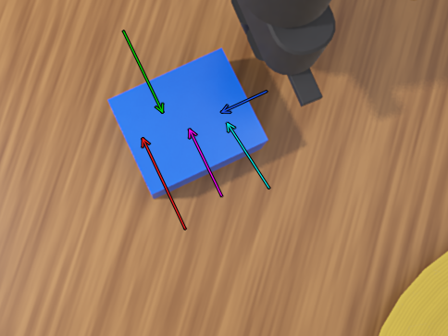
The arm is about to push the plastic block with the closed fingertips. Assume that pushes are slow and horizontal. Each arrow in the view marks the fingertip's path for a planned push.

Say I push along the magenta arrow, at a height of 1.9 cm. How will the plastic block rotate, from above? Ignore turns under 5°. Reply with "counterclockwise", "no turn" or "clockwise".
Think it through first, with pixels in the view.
The push goes from (221, 195) to (189, 129).
In the view, it goes mostly up.
The center of mass is at (186, 125).
The push's line passes through the center of mass.
Pushing up, through the center of mass, slides it with almost no turn.
Answer: no turn
